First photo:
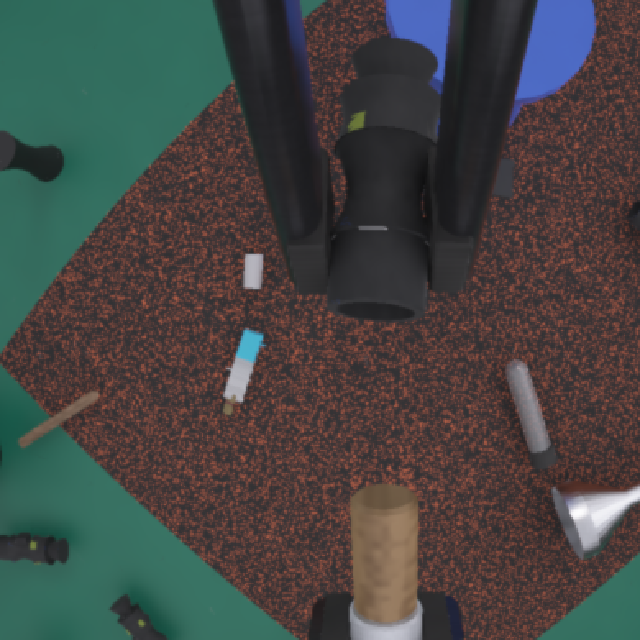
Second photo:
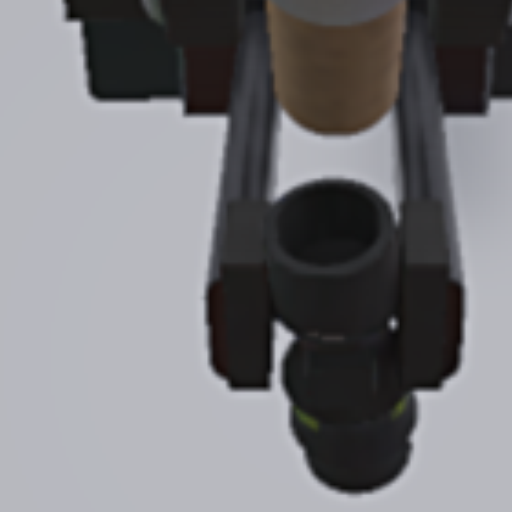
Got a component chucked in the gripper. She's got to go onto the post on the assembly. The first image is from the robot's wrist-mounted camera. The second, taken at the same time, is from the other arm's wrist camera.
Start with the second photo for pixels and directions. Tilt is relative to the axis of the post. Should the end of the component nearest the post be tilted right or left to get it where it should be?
right
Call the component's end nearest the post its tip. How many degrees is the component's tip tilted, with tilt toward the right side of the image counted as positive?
-5°
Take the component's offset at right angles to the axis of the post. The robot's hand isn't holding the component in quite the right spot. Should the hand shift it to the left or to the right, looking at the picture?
It should shift it to the right.
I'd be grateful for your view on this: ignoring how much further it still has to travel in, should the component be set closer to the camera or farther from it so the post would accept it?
farther
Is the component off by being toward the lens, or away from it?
Toward the lens, 2.2 mm.
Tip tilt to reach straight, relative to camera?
21° toward the camera.
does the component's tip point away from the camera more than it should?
yes
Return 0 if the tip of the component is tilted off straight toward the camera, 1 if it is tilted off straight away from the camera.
1
